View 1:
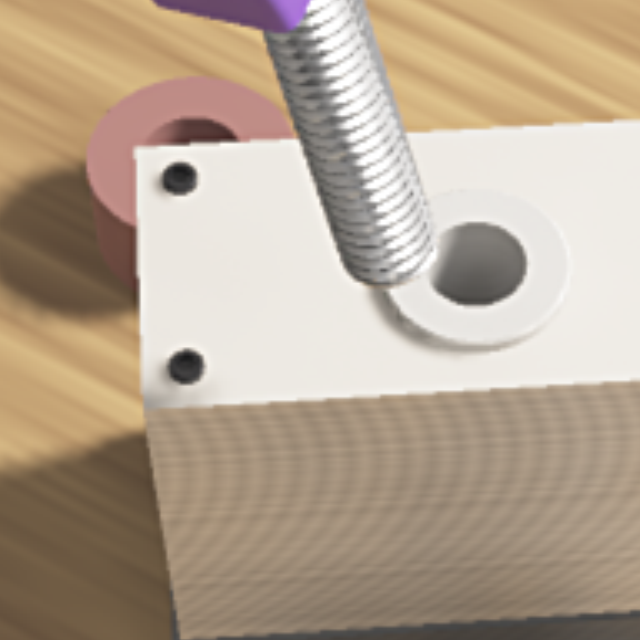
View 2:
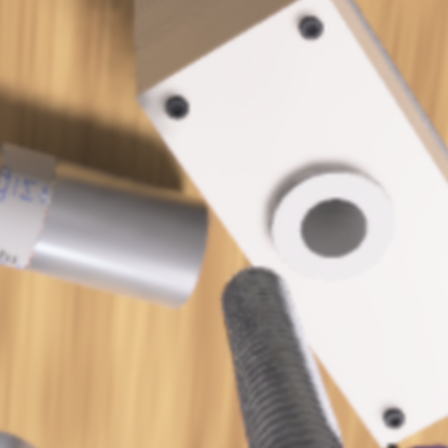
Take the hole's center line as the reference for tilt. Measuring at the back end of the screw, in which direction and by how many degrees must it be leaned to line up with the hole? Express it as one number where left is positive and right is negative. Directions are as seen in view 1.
-9.9°
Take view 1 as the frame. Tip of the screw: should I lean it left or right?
Left.
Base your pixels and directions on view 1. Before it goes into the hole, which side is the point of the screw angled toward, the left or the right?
It's angled toward the right.
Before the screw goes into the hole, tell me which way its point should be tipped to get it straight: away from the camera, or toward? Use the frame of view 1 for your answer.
Away
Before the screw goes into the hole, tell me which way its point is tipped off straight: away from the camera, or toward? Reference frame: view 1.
Toward
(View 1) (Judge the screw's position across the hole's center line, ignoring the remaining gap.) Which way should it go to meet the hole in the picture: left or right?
Right
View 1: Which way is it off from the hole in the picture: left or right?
Left
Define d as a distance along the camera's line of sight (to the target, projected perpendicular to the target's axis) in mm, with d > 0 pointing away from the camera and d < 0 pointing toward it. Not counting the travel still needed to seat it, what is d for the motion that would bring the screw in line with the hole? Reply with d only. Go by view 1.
13.8
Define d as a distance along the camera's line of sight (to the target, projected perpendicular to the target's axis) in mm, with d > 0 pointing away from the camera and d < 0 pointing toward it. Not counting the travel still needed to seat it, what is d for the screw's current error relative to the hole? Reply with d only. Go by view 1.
-13.8
